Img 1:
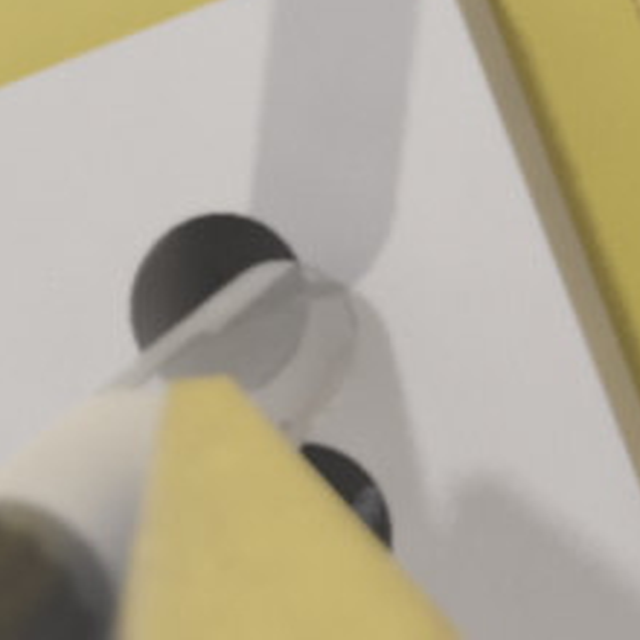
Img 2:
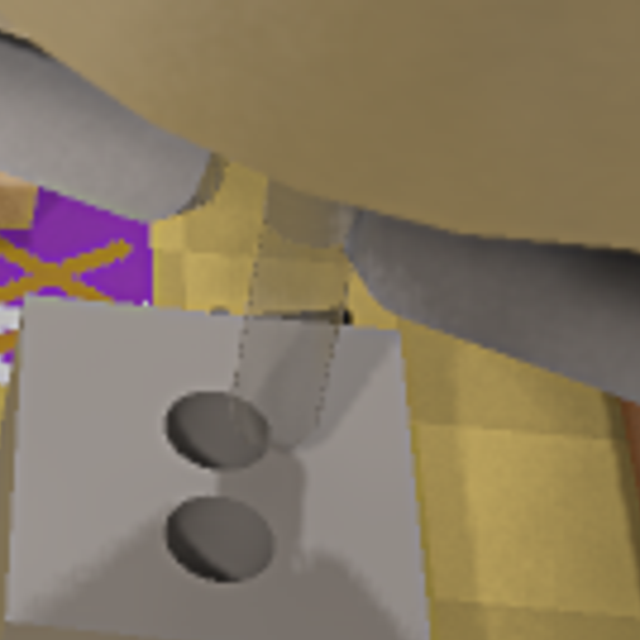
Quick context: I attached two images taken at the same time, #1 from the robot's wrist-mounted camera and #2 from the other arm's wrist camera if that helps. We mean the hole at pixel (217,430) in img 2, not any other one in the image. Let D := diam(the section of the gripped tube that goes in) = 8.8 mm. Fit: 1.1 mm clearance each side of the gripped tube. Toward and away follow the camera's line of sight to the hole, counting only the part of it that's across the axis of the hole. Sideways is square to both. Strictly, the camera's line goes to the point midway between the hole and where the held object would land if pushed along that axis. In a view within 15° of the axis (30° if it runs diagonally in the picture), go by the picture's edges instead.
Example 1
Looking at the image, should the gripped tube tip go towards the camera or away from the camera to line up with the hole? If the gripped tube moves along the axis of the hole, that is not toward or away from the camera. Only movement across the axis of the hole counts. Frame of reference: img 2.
Away
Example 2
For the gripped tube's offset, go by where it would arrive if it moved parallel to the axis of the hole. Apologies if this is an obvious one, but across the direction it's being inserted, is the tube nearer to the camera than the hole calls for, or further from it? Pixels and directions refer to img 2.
nearer
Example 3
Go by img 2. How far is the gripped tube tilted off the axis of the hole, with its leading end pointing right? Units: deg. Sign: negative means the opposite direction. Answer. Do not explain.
6
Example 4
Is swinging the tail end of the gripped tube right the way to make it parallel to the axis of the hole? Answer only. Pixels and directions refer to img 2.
Yes
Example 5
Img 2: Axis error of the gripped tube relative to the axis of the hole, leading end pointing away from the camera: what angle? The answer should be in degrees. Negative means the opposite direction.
0
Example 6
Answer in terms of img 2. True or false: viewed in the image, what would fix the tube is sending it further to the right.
False
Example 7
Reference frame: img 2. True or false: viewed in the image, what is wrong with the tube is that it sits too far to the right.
True
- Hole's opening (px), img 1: [219, 305]
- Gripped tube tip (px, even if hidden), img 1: [287, 336]
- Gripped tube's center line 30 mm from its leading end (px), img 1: [105, 521]
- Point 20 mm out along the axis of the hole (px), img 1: [142, 398]
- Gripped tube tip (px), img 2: [272, 419]
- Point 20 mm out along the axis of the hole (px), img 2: [261, 294]
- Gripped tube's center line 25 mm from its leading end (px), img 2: [309, 232]
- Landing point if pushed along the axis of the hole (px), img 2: [260, 451]
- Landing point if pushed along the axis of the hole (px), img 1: [300, 315]
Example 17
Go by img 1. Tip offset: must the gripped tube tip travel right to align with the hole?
No
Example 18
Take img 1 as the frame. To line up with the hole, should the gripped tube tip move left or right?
Left
